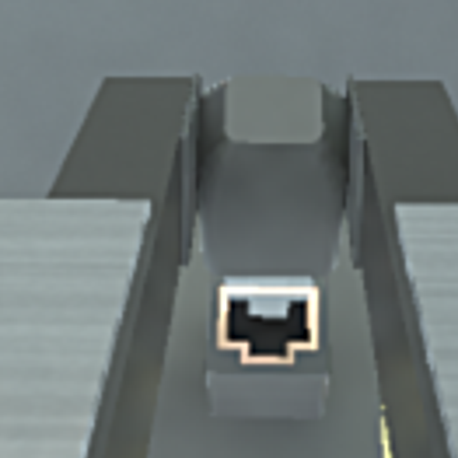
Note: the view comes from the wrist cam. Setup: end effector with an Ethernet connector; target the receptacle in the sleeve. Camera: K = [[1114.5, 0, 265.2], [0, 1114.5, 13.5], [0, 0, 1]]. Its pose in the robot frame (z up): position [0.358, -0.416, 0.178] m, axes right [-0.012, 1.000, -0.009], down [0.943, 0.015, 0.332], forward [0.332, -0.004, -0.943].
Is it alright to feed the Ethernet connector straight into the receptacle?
Yes. It's lined up and straight, so push it straight in.
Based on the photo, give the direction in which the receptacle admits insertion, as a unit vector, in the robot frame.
[0.83, 0.00, -0.56]
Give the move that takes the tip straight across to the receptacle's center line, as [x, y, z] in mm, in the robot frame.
[0.1, 0.0, 0.2]
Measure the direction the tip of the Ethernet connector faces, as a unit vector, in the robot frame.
[0.83, 0.00, -0.56]
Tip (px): x=268, y=277
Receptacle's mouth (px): x=268, y=317
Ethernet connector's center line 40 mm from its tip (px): x=273, y=127
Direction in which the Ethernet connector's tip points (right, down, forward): [-0.01, 0.60, 0.80]
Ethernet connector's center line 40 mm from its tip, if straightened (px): x=271, y=128
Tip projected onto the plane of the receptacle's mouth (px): x=268, y=316
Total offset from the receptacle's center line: 0.02 cm
